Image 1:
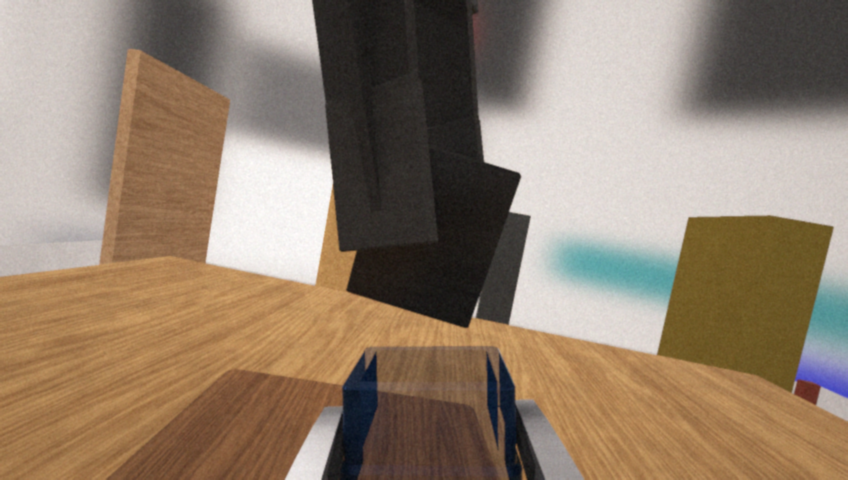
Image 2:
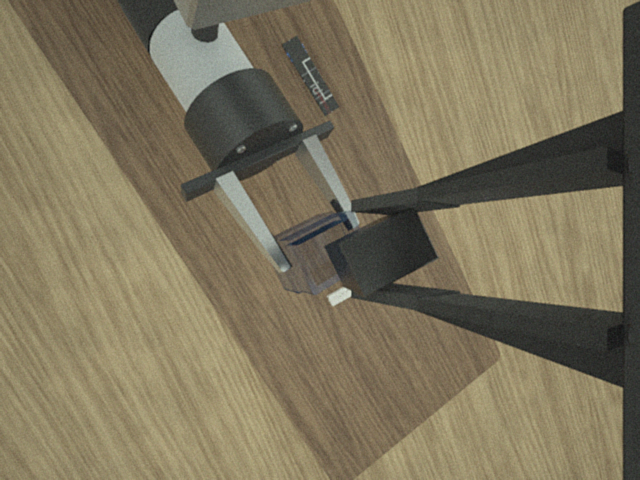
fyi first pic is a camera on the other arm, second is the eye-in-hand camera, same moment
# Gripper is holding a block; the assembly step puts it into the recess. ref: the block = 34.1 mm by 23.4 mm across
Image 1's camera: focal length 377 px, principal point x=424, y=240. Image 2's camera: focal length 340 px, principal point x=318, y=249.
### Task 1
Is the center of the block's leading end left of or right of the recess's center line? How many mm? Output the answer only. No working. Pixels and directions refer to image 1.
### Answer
left, 5.1 mm

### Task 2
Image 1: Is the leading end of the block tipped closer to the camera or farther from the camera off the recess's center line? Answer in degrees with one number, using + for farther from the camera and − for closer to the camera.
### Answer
11

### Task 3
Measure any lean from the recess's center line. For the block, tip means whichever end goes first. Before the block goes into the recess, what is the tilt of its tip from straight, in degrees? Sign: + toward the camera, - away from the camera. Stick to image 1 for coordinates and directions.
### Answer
-11°

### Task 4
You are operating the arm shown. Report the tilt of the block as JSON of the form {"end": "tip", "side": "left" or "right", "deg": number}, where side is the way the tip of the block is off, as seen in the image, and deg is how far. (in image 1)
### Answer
{"end": "tip", "side": "left", "deg": 17}

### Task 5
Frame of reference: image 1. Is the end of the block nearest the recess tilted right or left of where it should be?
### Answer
left

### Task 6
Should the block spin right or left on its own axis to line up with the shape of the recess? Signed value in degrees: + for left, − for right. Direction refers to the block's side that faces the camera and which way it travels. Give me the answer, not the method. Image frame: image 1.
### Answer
0

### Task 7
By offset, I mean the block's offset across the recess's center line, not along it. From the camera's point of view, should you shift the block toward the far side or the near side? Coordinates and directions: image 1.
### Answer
The near side

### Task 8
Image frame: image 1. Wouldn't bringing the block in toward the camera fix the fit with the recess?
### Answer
Yes

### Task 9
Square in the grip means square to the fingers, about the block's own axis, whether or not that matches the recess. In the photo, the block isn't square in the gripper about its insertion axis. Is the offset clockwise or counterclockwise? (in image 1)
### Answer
Counterclockwise

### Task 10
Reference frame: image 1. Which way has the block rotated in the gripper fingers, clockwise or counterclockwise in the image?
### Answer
Counterclockwise
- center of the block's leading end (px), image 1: x=410, y=295
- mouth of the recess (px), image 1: x=429, y=364
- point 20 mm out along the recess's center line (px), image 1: x=428, y=295
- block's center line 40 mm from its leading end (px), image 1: x=451, y=164
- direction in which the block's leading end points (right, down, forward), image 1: [-0.28, 0.93, 0.22]
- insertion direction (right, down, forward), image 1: [0.02, 1.00, 0.04]
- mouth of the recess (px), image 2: x=333, y=251
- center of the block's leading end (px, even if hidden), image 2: x=362, y=251
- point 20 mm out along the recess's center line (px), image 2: x=353, y=251
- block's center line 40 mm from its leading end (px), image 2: x=387, y=251
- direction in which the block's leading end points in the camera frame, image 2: [-0.12, 0.02, 0.99]
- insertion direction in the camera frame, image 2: [-0.46, 0.00, 0.89]
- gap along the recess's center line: 19.5 mm
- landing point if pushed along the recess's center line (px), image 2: x=342, y=251
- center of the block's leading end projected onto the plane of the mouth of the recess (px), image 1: x=412, y=360
